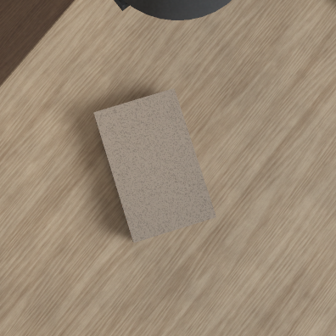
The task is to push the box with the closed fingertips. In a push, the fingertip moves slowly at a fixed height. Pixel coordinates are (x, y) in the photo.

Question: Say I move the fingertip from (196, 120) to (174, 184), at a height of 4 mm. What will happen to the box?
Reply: It slides, and turns clockwise by about 15° (seen from above).
